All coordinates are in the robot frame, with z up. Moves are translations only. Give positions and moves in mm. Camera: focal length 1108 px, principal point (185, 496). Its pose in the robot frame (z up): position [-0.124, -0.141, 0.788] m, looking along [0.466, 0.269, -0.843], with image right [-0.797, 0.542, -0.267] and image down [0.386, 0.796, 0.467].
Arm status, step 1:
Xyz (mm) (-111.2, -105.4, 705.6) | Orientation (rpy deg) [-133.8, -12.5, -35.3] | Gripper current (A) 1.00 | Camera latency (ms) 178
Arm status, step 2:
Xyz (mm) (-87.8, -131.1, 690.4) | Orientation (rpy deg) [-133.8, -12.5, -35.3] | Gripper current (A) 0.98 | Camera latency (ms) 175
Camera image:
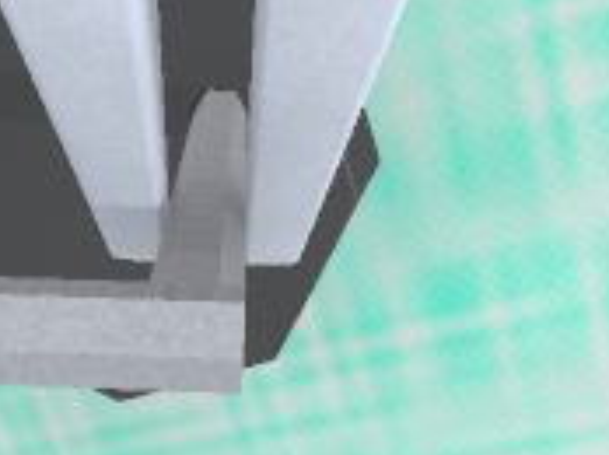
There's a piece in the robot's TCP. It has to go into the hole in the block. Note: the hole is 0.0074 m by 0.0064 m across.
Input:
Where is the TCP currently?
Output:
(-87.8, -131.1, 690.4)

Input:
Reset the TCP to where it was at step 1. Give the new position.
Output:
(-111.2, -105.4, 705.6)

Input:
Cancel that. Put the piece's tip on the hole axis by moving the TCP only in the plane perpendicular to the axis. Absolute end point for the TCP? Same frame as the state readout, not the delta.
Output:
(-86.5, -131.4, 690.4)
